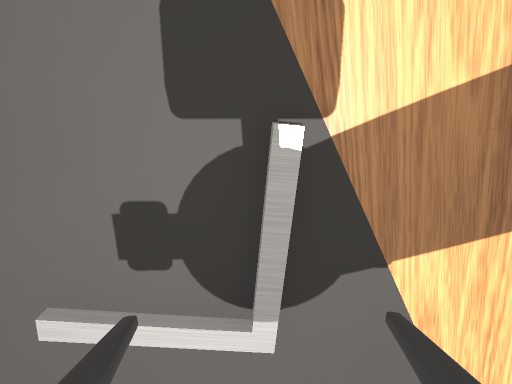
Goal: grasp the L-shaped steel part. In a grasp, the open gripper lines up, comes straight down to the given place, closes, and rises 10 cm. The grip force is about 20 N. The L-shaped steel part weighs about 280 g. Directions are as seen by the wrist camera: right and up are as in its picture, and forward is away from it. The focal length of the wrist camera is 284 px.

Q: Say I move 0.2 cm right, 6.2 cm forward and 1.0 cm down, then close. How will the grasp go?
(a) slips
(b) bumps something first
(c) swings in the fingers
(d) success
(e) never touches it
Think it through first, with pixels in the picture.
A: Open fingertips: [186, 289] and [338, 287]
Their height above the table: 0.6 cm
Way in: clear.
The fingers overlap it by 0.4 cm from their tips.
Width at the pads: 1.4 cm
Once gripped, the pads press on it about 5° from head-on.
Weight: about 280 g
Center of mass: [211, 289], 3.3 cm horizontally from the middle of where it's gripped
The pads can hold that.
Answer: d

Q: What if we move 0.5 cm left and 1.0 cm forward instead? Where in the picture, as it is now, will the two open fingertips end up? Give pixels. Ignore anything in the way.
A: [136, 308] and [361, 305]
